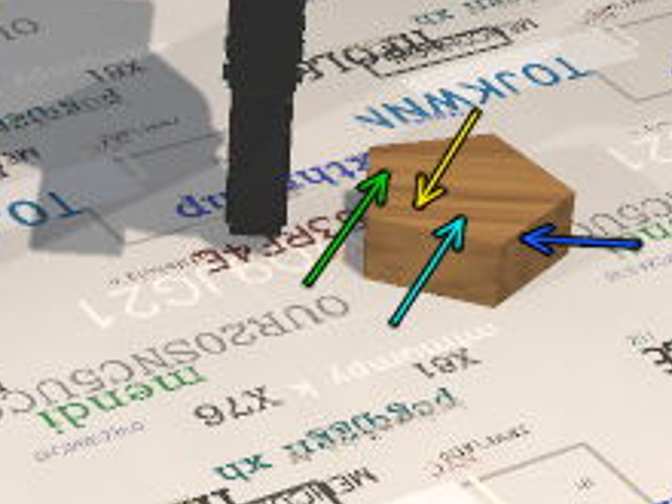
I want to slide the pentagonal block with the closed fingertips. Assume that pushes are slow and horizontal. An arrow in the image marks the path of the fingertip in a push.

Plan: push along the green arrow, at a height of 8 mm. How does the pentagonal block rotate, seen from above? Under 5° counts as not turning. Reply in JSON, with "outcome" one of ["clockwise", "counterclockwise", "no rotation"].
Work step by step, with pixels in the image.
The push goes from [307, 283] to [384, 174].
In the image, it goes mostly up.
The center of mass is at [458, 216]. Projected to the push's height, it's at [458, 222].
The push's line passes left of the center of mass.
Pushing up, left of the center of mass, turns it clockwise.
Answer: {"outcome": "clockwise"}
